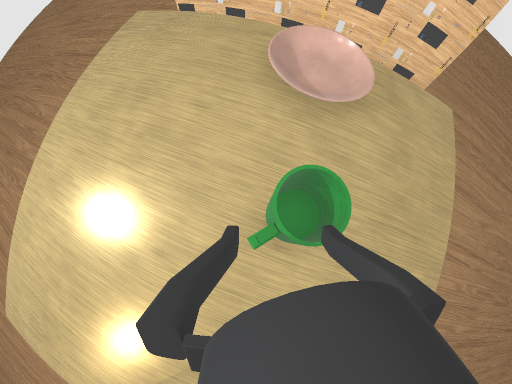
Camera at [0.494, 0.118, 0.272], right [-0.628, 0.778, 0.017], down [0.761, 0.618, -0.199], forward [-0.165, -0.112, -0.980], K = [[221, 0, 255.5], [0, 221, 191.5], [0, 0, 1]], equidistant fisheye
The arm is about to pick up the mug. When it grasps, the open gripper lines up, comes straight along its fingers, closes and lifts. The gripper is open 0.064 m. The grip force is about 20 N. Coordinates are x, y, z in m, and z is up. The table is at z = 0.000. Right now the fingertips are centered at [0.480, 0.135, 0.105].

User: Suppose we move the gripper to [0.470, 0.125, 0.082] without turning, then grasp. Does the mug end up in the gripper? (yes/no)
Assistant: yes
